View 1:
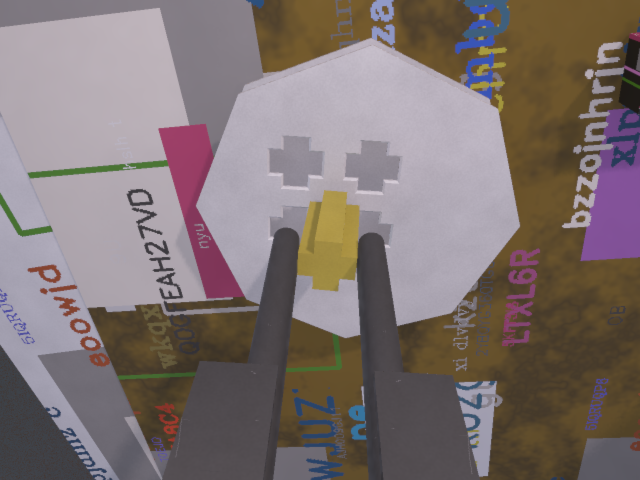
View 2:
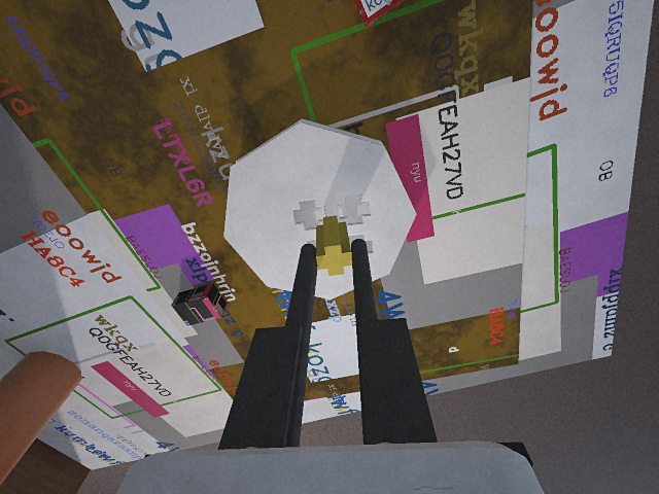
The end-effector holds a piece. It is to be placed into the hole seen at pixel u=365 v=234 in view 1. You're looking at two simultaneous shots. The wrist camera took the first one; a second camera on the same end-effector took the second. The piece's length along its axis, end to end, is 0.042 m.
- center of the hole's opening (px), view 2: (309, 215)
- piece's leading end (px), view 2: (331, 229)
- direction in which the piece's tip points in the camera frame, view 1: [0.09, -0.52, 0.85]
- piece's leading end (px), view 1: (334, 213)
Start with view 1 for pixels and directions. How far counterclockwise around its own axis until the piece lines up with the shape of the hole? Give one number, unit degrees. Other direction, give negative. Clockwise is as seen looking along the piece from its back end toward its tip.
0
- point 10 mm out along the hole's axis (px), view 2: (308, 221)
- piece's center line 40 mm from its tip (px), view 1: (327, 264)
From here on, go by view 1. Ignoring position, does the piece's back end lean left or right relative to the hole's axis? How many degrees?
left, 2°
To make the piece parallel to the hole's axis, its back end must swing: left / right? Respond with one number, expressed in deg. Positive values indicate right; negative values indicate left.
2
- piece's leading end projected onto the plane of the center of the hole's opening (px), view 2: (331, 227)
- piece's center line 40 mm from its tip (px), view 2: (334, 259)
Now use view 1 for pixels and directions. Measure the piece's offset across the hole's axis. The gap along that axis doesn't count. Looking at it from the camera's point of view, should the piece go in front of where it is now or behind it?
behind
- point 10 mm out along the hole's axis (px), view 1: (365, 246)
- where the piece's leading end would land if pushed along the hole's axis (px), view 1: (334, 209)
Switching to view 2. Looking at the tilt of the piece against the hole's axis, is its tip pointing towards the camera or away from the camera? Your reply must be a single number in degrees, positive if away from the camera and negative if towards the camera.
1
